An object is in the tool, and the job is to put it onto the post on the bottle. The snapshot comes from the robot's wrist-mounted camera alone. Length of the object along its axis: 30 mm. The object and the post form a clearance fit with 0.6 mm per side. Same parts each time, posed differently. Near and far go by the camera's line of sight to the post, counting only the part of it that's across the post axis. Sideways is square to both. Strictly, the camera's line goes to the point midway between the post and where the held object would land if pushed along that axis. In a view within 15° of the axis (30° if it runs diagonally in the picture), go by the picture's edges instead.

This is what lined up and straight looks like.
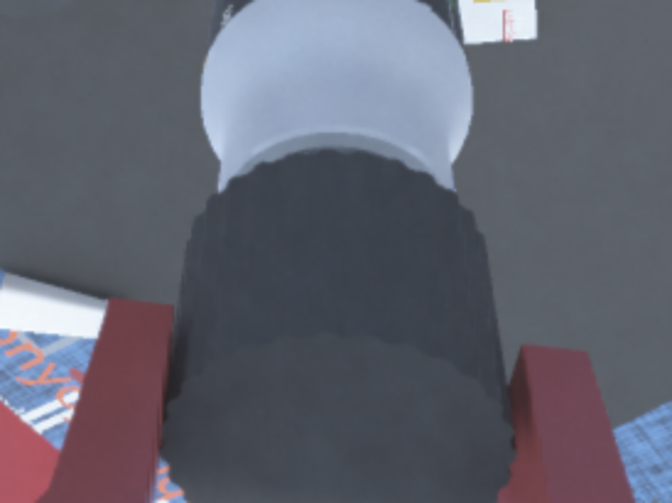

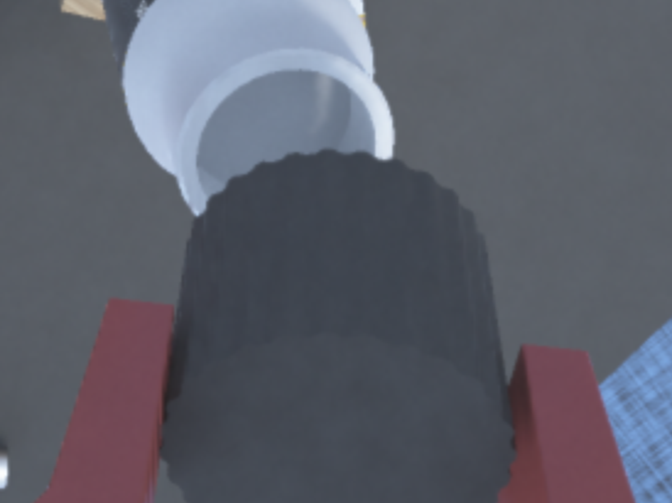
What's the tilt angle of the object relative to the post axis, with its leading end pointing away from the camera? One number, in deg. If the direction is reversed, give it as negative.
-5

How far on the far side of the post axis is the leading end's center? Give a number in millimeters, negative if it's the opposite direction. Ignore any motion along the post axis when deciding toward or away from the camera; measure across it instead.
5.2

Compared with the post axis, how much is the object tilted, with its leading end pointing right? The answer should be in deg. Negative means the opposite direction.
18
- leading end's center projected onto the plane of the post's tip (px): (295, 182)
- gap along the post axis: 22.8 mm

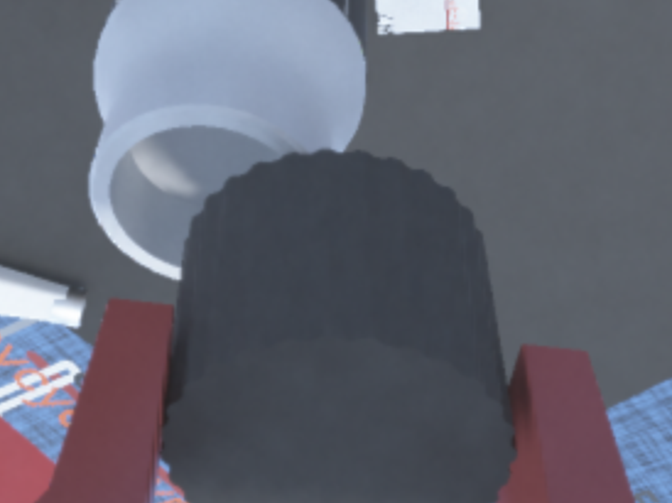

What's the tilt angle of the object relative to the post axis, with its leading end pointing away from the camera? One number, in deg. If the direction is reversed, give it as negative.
0

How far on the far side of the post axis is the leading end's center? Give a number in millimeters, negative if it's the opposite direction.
1.7

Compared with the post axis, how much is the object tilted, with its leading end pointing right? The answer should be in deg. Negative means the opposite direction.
-3
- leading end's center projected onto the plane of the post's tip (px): (335, 227)
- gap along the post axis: 6.8 mm

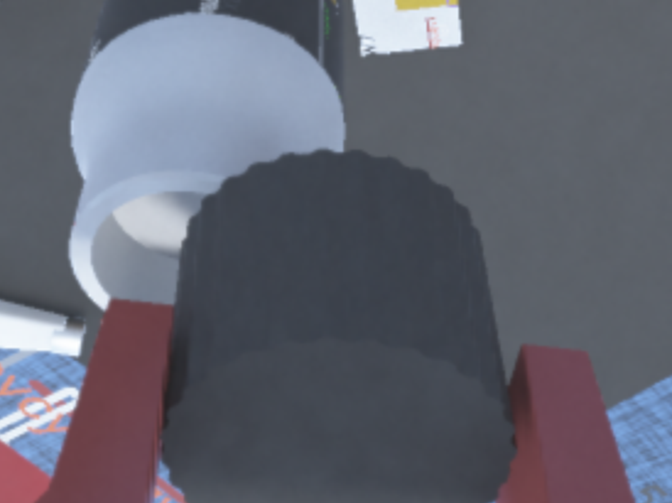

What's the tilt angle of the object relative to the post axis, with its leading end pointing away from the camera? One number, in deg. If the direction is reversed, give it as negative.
0

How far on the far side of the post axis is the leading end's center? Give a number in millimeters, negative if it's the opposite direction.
-5.0

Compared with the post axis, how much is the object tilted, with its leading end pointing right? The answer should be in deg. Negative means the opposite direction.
-2
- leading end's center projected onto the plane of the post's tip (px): (330, 250)
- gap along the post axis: 2.1 mm

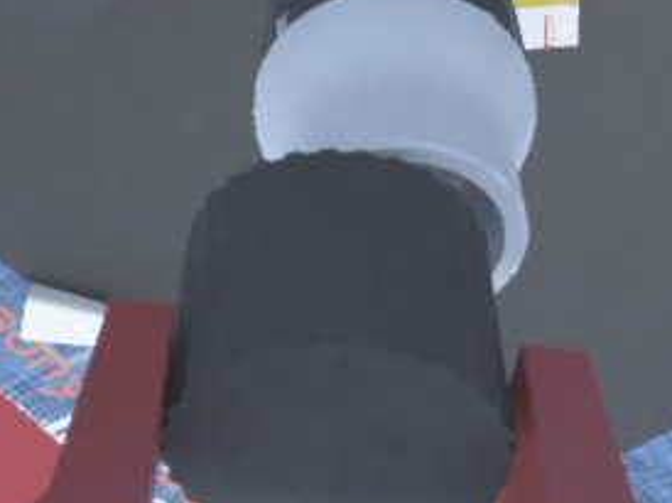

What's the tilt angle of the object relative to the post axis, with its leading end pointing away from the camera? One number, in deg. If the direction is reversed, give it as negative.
-3

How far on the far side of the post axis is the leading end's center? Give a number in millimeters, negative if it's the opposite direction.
0.4

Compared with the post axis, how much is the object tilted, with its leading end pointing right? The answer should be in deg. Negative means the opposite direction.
0
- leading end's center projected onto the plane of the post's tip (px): (335, 243)
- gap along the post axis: 3.1 mm

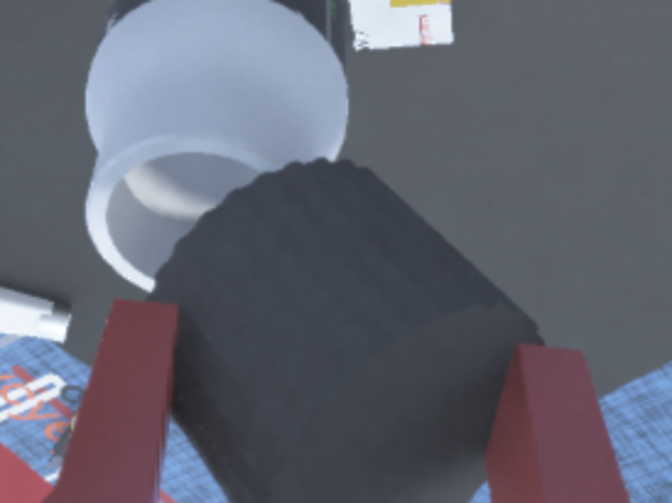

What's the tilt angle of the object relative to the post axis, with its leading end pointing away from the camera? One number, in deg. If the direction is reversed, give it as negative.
5

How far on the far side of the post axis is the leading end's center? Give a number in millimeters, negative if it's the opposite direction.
-4.2

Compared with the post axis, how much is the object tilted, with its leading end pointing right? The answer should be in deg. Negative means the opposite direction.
-34
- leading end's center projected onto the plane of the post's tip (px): (278, 212)
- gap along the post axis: 14.3 mm

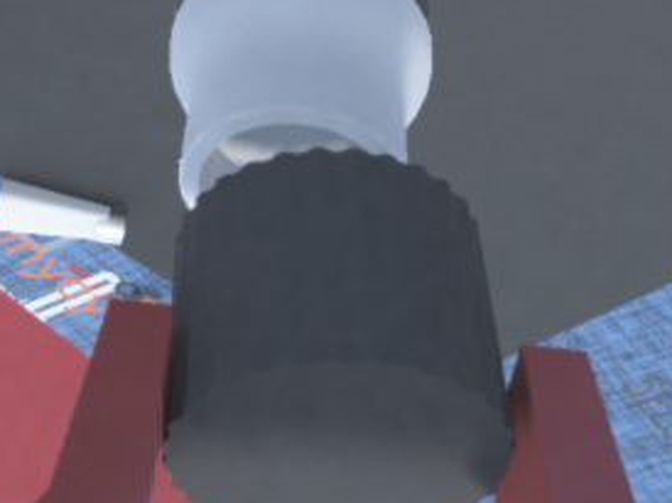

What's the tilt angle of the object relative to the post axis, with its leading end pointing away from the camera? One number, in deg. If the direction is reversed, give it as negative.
0

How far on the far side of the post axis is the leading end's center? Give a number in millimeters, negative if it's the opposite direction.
-6.2

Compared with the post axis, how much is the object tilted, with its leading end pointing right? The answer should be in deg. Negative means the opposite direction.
-4
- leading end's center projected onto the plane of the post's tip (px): (328, 163)
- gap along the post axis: 15.8 mm

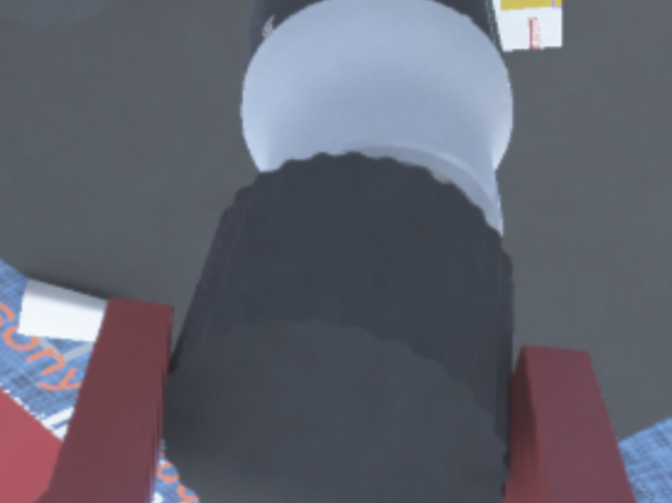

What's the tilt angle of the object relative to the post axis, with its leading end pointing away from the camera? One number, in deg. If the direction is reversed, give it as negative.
4

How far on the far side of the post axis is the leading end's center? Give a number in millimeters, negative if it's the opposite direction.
-1.3

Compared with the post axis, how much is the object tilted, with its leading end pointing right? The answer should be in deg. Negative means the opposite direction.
8
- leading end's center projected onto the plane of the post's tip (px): (359, 228)
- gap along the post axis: 8.6 mm
